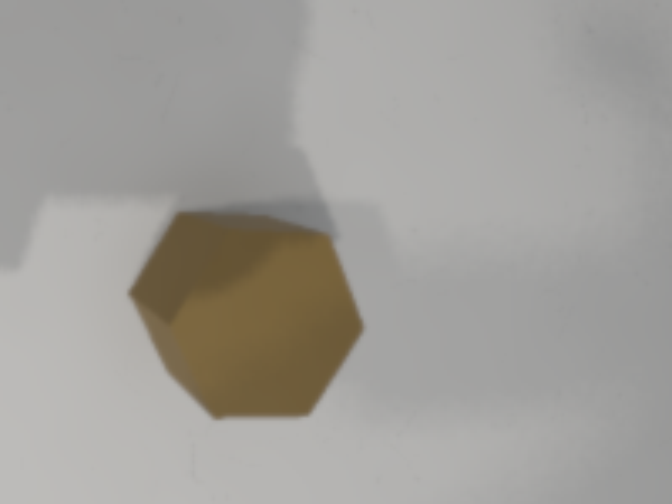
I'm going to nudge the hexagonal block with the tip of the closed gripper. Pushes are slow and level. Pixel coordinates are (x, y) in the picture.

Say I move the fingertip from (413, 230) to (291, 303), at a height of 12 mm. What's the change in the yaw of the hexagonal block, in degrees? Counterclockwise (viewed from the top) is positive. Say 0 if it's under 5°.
-17
